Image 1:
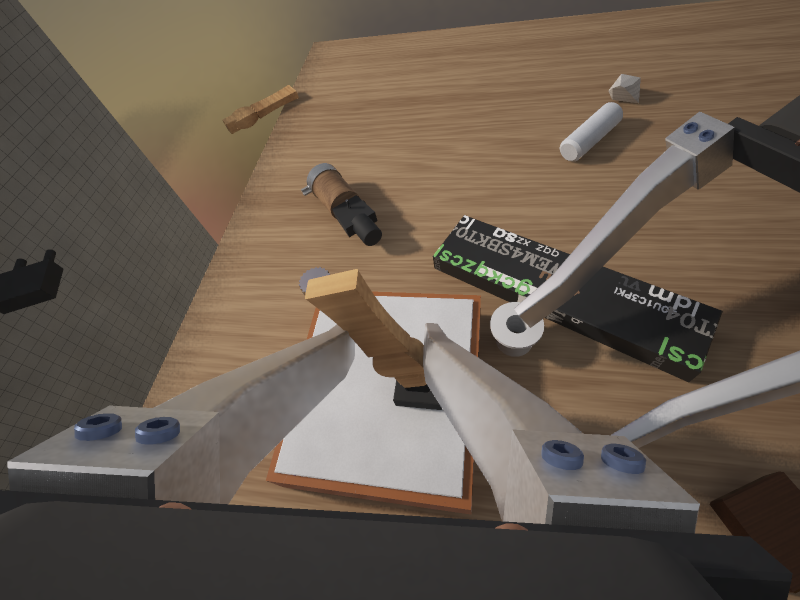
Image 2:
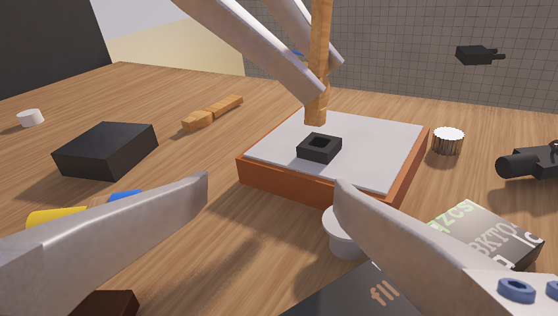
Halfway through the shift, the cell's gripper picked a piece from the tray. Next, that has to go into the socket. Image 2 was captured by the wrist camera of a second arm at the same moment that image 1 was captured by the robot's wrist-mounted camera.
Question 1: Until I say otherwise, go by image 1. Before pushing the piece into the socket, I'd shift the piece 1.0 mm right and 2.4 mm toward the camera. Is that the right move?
No. That move goes the wrong way. Tilt the piece's upper end 12° right and 5° toward the camera, pivoting on its lower end. Twist it 6° clockwise, as seen from its upper end. Shift the piece 1.0 mm right and 2.4 mm away from the camera. Then guide it straight in.
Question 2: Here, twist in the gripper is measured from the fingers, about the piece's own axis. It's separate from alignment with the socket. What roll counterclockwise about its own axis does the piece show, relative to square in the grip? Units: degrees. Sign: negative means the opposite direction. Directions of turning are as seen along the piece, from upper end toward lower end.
1
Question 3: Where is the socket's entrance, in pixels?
(419, 379)
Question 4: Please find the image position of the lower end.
(415, 375)
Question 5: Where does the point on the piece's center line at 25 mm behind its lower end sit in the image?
(393, 351)
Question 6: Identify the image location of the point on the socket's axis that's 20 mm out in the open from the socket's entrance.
(413, 362)
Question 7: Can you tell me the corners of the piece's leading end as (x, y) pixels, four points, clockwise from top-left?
(404, 365), (426, 362), (426, 385), (403, 387)
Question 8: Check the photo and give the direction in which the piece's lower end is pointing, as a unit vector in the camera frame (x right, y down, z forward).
[0.37, 0.51, 0.77]
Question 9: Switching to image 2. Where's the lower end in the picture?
(314, 124)
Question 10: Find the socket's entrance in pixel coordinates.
(319, 141)
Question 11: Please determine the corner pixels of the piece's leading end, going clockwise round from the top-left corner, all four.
(303, 124), (310, 121), (325, 123), (320, 127)
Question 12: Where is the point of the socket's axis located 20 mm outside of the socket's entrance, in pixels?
(318, 113)
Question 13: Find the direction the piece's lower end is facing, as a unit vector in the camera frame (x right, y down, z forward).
[-0.02, 0.93, 0.36]
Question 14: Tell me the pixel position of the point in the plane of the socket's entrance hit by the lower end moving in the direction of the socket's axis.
(315, 141)
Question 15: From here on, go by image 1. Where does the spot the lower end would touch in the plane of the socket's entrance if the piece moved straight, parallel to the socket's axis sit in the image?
(418, 384)
